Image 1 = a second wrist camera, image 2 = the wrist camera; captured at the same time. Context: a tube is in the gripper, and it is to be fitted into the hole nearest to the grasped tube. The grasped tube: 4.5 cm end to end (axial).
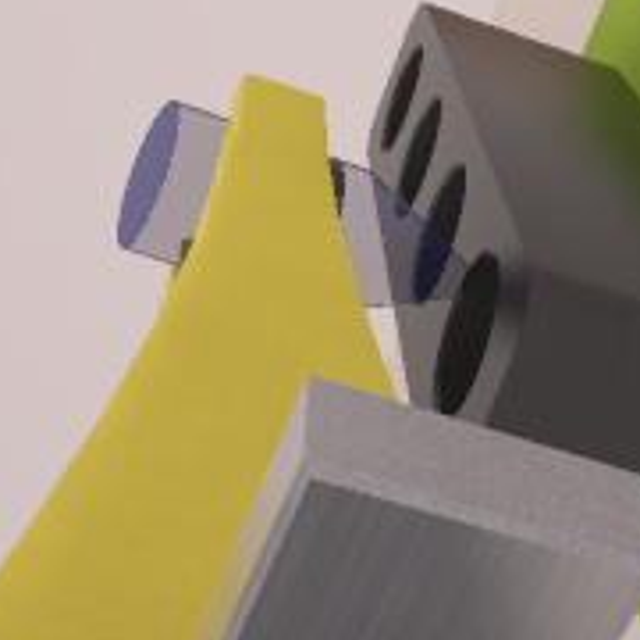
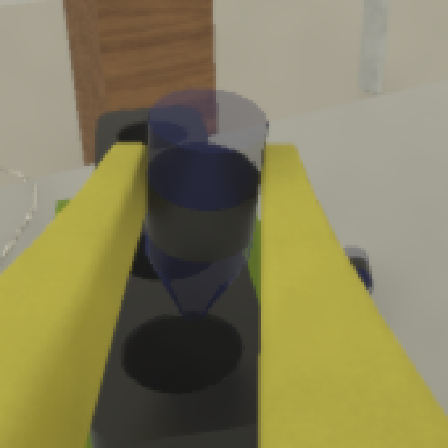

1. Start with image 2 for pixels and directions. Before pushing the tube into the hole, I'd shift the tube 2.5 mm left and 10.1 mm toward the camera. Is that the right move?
Not yet. Swing the tube's rear end 5° left and 10° away from the camera, pivoting on its tip. Then make that move, and guide it straight in.
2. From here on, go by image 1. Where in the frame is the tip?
[460, 279]
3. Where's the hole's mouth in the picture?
[464, 335]
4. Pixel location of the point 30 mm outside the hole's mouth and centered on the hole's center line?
[240, 264]
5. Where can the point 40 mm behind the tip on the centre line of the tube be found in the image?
[182, 185]
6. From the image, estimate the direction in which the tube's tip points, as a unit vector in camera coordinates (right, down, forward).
[0.88, 0.35, 0.33]
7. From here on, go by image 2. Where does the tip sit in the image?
[192, 311]
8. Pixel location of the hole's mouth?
[182, 349]
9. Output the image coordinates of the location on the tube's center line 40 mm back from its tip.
[206, 142]
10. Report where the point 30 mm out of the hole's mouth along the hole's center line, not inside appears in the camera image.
[172, 207]
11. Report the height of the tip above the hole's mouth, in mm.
0.6 mm
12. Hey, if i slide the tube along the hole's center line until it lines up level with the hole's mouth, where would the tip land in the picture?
[193, 313]
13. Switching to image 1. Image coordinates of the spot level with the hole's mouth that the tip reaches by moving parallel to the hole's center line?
[464, 281]
